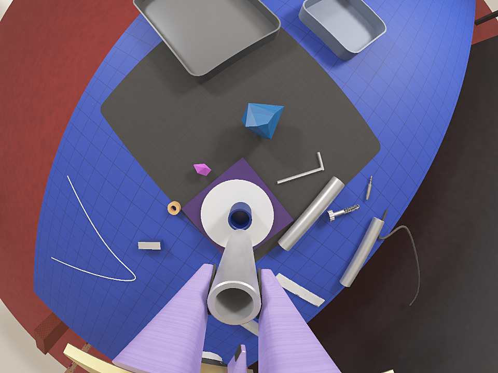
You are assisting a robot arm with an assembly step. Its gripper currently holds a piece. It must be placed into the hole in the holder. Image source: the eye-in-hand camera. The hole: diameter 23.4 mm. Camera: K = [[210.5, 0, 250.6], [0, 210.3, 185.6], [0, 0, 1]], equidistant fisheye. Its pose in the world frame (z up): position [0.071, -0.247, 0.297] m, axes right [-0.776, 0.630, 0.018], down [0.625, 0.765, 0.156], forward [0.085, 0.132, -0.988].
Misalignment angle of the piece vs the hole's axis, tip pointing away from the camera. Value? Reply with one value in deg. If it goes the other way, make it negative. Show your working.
Tip at [240, 239]
50 mm back along its center line: [238, 253]
If it were straight, that would be at [238, 264]
The difference has a component of 10.4 px towards the camera
At about 1.07 px/mm, that's 10.4 / 1.07 = 9.7 mm
Its rear end leans asin(9.7 / 50) = 11° that way, so its tip points away from the camera
So: 11
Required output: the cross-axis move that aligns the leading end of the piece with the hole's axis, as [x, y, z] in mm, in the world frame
[-0.9, -3.9, 0.0]
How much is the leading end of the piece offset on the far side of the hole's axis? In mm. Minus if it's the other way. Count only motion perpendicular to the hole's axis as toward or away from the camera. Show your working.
Tip at [240, 239], hole at [239, 220]
Gap along the axis ≈ 54.5 mm
Pushed straight in, it lands at [241, 222]
Its miss has a component of 2.5 px away from the camera
Scale that way ≈ 0.74 px/mm
Offset = 2.5 / 0.74 = 3.4 mm
So: 3.4
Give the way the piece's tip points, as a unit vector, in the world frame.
[0.13, 0.14, -0.98]
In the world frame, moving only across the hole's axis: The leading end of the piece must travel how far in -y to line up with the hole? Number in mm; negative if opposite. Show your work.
Move right ≈ -2.1 mm, along [-0.71, 0.71, 0.00]
Move away from the camera ≈ -3.4 mm, along [0.71, 0.71, 0.00]
y: -2.1 × 0.71 + -3.4 × 0.71 = -3.9 mm
So: 3.9
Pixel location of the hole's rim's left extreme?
[230, 219]
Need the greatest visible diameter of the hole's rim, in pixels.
18 px
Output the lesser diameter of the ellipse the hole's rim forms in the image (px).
17 px
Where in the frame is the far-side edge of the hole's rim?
[239, 228]
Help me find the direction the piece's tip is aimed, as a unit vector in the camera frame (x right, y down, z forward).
[-0.03, 0.04, 1.00]
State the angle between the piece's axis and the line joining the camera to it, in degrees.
13 deg
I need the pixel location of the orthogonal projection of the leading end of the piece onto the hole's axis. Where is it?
[238, 236]
